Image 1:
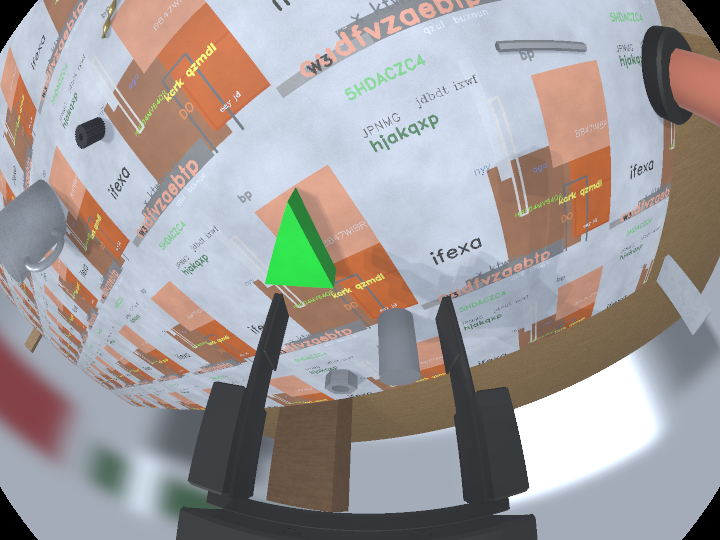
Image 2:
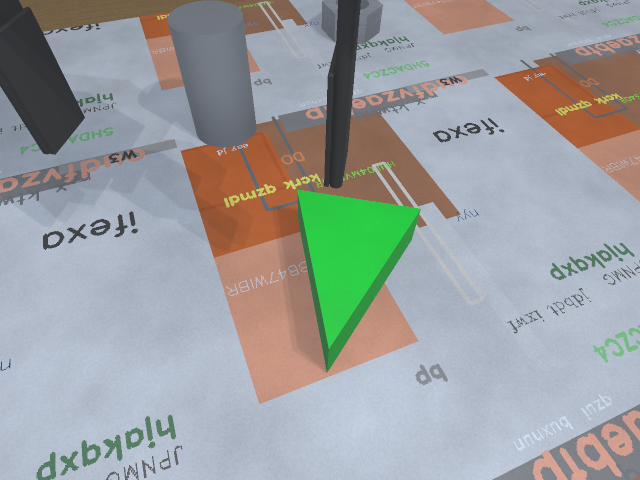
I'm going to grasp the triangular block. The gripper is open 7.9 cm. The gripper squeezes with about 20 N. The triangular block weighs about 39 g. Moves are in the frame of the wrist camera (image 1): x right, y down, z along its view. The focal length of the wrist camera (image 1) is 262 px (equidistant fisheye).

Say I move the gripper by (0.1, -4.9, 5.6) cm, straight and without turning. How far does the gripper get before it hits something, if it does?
About 5.4 cm

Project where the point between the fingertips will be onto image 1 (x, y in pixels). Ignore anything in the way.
(363, 228)

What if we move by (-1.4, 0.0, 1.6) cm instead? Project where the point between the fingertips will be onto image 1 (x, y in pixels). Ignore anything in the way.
(336, 303)

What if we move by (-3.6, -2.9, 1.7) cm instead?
(299, 251)

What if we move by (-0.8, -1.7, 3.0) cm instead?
(348, 272)

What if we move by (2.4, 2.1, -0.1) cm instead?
(409, 346)

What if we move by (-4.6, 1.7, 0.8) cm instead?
(278, 333)

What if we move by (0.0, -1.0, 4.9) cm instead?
(361, 282)

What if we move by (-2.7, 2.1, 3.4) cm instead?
(319, 332)

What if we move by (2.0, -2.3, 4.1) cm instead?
(391, 263)
